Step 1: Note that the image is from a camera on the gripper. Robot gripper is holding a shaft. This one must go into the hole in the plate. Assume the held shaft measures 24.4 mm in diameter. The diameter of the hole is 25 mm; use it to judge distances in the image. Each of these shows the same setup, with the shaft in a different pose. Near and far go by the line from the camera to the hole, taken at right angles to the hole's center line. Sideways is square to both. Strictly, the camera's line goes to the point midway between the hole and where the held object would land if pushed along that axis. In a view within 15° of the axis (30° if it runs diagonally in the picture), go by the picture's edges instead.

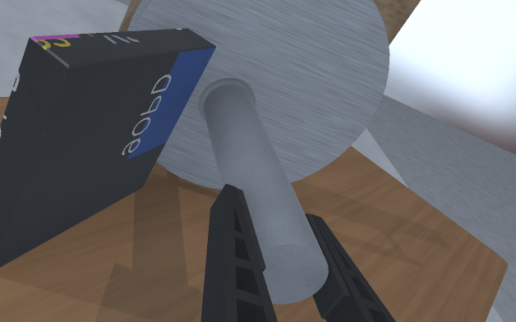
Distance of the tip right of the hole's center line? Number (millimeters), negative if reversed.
0.0
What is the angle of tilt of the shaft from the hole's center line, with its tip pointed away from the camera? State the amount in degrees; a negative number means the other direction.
0
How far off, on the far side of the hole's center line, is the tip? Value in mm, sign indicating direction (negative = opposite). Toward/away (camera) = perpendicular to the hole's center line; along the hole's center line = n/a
0.0
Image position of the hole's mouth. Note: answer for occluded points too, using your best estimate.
[226, 104]
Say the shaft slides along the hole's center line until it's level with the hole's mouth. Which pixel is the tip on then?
[226, 104]

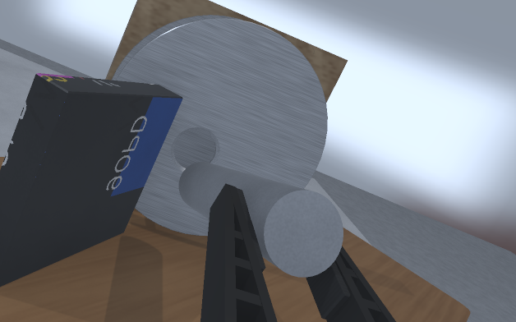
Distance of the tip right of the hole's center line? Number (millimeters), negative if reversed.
-4.8
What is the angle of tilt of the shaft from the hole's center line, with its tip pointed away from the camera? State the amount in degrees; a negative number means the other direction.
14
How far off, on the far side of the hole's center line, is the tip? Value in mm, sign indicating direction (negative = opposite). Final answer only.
4.8
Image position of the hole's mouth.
[195, 151]
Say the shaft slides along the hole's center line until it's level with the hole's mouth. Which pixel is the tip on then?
[191, 161]
